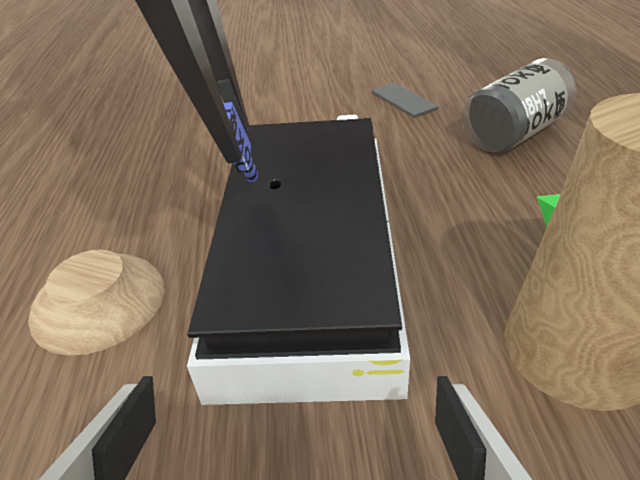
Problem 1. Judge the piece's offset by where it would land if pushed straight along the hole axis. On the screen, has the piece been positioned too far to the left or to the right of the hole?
It has been positioned too far to the left.

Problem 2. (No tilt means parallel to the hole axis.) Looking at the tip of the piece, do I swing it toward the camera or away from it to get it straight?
Toward

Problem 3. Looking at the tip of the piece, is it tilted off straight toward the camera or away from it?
Away

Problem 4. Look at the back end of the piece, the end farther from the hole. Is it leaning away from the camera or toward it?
Toward it

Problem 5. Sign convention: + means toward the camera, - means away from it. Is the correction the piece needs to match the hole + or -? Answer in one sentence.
The correction is -.

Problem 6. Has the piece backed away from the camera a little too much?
No

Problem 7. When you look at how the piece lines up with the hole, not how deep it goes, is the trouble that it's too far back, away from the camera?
No

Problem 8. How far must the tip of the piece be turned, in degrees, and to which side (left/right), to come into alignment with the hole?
10 degrees, left

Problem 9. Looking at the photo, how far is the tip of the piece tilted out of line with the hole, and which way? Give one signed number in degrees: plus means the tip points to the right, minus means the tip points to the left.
10°

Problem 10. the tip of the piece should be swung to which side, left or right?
left
